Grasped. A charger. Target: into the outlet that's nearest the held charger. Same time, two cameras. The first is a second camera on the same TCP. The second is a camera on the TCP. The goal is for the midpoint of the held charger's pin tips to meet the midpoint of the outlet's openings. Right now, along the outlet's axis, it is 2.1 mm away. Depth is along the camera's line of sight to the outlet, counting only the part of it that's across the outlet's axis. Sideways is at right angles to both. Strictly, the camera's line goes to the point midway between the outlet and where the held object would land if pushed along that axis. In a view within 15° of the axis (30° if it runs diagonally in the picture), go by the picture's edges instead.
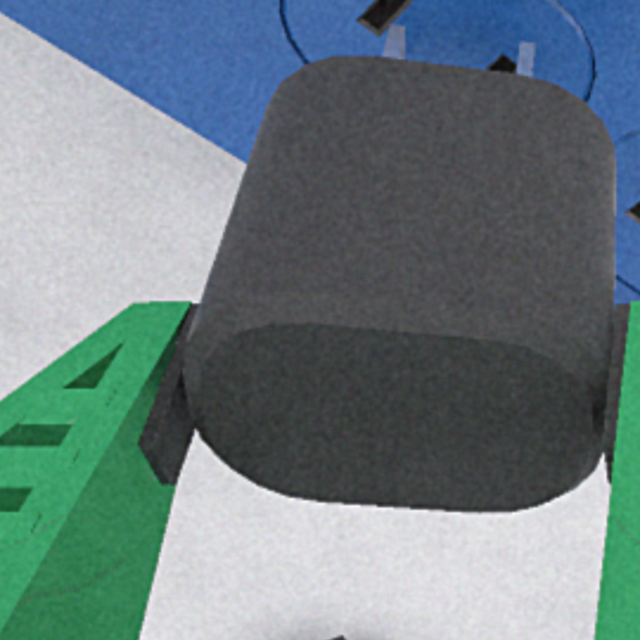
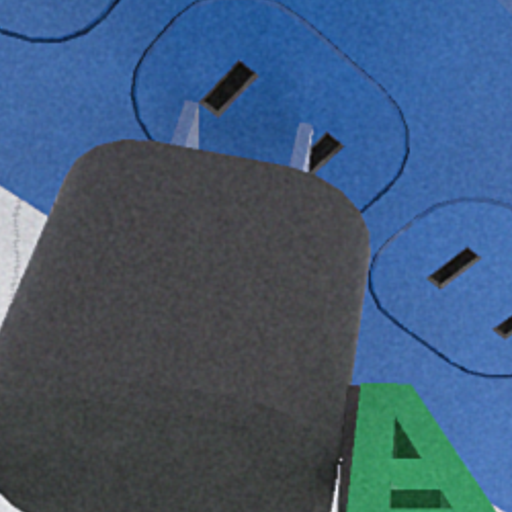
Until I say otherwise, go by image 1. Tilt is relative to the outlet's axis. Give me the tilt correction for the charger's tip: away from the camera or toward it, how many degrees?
Toward the camera, 4°
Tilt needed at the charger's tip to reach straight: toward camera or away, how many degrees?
Toward, 4°
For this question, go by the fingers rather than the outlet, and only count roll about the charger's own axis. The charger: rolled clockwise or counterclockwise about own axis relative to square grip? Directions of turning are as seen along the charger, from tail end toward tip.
clockwise
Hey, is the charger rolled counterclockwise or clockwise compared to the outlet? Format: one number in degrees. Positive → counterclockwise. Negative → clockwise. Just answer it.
35
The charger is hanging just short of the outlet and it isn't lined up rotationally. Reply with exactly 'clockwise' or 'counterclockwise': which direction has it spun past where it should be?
counterclockwise
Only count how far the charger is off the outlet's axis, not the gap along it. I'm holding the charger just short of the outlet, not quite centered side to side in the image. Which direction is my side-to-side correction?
Leftward.
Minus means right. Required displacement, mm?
2.4 mm
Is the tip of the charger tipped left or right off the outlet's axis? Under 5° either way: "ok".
ok
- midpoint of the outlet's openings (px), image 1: [440, 45]
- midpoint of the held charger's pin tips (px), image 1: [462, 58]
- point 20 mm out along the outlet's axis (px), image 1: [407, 172]
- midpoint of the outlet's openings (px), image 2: [272, 124]
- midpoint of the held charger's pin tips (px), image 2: [248, 134]
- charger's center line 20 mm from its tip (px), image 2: [216, 251]
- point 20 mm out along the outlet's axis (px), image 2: [253, 233]
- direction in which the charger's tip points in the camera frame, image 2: [0.05, -0.78, 0.62]
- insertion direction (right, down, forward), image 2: [0.00, -0.75, 0.66]
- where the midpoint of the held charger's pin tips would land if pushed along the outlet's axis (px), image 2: [251, 123]
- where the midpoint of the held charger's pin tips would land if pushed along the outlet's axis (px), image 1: [465, 46]
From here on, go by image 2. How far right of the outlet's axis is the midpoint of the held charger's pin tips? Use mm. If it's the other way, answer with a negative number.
-2.4
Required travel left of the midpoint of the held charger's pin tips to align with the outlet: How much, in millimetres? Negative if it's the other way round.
-2.4
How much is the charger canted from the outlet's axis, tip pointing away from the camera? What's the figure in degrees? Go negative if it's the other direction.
-3
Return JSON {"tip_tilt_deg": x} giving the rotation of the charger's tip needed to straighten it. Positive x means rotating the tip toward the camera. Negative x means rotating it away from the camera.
{"tip_tilt_deg": -3}
